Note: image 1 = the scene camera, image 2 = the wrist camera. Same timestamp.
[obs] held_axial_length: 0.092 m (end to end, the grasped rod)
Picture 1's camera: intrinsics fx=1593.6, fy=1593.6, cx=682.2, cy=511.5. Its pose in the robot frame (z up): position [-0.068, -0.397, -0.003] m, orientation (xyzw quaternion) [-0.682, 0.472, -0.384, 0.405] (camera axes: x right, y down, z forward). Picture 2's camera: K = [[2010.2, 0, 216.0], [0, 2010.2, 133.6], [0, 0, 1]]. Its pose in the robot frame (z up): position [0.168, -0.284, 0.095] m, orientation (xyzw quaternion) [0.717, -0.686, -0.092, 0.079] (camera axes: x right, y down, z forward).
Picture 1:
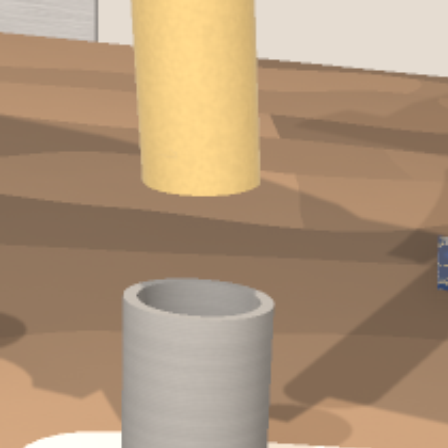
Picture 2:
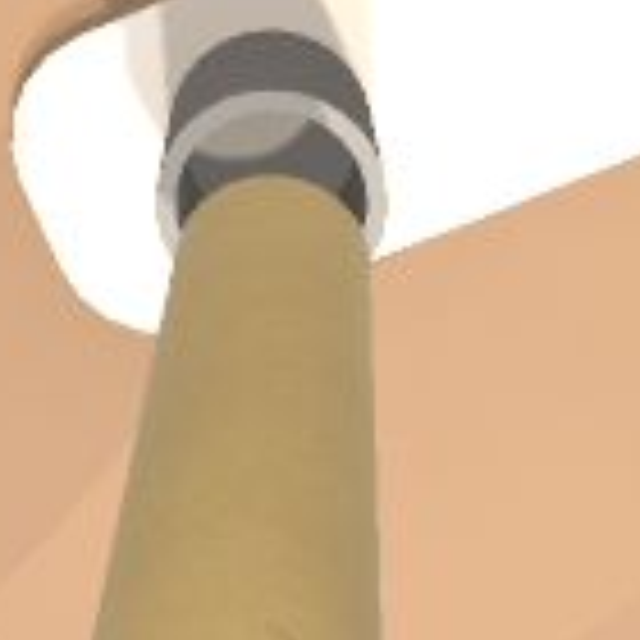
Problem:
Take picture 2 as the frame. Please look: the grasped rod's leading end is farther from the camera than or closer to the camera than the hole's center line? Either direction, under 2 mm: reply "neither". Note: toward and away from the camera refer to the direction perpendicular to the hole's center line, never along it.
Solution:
neither

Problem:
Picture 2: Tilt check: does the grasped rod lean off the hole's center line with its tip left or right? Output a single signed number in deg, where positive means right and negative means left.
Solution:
+2

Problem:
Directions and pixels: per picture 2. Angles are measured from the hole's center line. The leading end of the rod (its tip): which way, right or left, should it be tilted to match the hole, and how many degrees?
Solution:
Left, 2°

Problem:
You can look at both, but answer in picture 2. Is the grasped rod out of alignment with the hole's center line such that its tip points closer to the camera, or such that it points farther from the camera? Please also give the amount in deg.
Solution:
5 degrees closer

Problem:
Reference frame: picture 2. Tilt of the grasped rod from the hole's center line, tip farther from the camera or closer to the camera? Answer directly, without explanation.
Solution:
closer
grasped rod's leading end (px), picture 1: [202, 180]
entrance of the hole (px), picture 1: [199, 298]
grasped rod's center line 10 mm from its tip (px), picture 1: [198, 103]
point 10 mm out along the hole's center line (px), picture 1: [201, 226]
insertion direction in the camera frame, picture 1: [-0.14, 0.92, 0.38]
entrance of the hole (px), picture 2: [271, 204]
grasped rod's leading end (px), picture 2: [272, 267]
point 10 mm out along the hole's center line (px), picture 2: [271, 238]
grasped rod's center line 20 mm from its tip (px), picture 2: [261, 381]
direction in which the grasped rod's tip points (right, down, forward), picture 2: [0.06, -0.32, 0.95]
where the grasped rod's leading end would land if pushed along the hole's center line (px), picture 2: [271, 208]
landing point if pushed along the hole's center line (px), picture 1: [198, 299]
